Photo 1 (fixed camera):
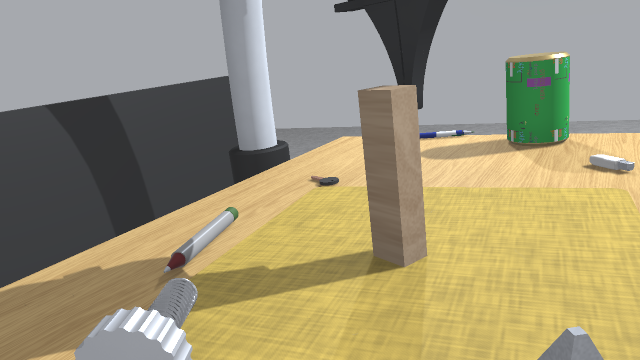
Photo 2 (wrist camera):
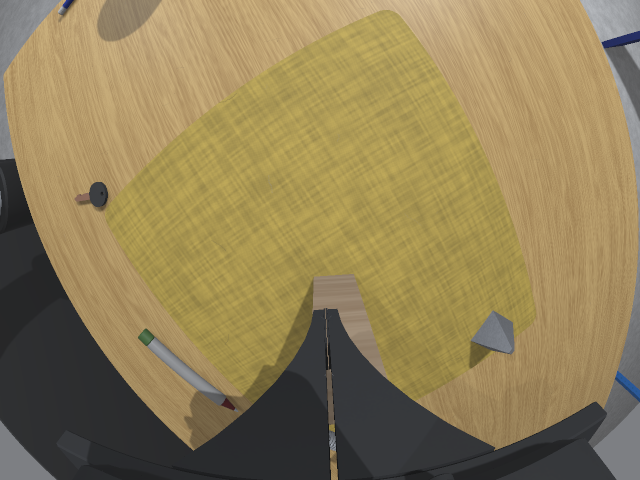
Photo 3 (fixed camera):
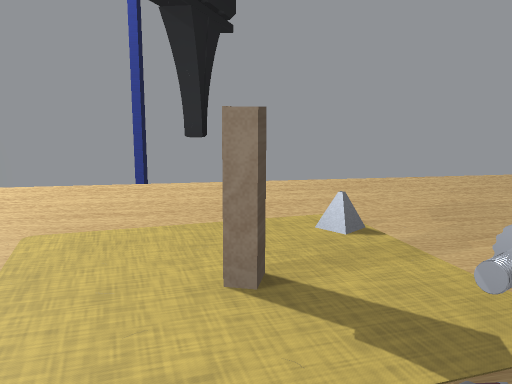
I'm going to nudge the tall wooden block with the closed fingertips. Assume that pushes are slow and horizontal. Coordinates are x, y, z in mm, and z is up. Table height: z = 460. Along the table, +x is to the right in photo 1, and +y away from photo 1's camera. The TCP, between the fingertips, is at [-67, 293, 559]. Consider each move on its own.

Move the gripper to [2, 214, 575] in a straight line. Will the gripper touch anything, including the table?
No.

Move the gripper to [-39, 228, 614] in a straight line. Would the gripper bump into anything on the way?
No.

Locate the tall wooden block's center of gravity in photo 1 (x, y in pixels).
[393, 175]
